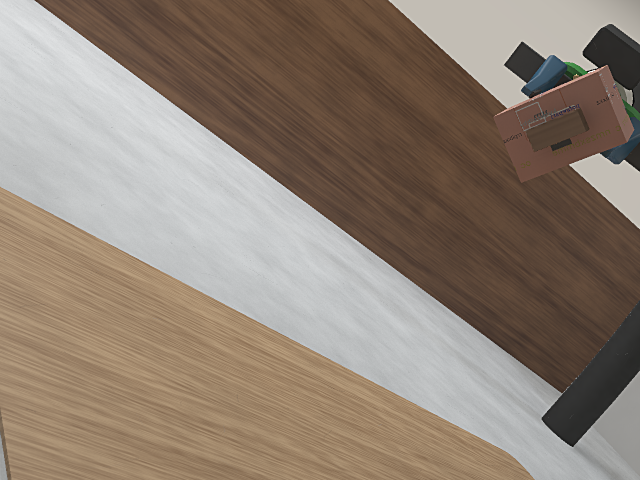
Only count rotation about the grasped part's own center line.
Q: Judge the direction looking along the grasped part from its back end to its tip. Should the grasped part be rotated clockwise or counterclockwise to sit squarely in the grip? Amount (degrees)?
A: clockwise, 29°
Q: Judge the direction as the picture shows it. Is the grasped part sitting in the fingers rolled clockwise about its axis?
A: yes
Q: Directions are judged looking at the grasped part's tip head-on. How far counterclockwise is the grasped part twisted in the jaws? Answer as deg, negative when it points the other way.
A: -29
